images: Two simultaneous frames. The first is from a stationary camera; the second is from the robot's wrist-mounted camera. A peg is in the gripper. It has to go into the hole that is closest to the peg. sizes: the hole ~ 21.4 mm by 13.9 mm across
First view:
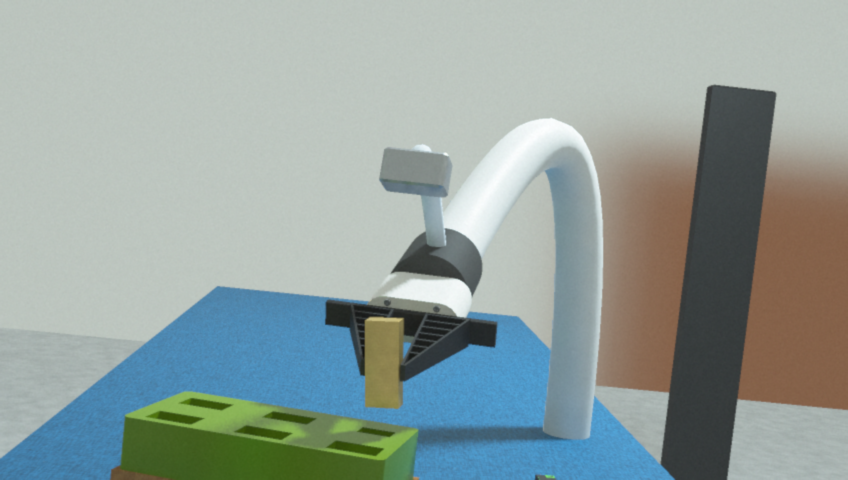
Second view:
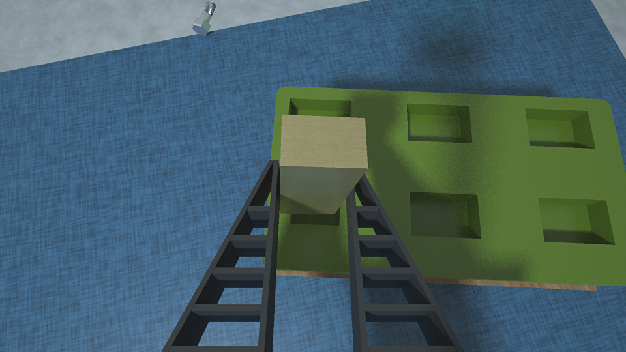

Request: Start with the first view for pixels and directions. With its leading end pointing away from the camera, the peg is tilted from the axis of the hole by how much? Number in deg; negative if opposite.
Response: 1

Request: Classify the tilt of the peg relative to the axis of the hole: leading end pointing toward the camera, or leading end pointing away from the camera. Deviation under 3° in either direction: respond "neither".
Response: neither

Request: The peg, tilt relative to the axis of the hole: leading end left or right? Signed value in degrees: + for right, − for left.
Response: 6

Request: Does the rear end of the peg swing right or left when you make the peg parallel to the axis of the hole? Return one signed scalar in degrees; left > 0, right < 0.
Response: -6

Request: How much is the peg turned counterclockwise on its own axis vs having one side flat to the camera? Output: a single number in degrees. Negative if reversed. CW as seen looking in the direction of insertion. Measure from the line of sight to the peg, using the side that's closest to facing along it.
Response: -13

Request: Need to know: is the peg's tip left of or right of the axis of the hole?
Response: Right

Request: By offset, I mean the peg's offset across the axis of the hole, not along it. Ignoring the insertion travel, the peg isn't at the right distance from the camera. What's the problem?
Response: It's too close to the camera.

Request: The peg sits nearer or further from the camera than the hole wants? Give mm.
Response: Nearer, 1.9 mm.
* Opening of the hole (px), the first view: [376, 432]
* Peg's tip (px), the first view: [384, 405]
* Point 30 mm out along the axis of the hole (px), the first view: [381, 384]
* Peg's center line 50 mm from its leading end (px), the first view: [384, 324]
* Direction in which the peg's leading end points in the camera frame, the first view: [-0.01, 1.00, 0.08]
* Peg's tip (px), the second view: [307, 197]
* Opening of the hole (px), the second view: [315, 208]
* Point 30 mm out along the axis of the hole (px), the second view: [316, 192]
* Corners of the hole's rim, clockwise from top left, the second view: [292, 192], [340, 194], [339, 225], [290, 223]
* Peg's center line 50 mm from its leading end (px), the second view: [322, 146]
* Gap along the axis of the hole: 1.74 cm
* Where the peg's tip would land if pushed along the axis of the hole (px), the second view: [307, 206]
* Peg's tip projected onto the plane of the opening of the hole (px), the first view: [381, 433]
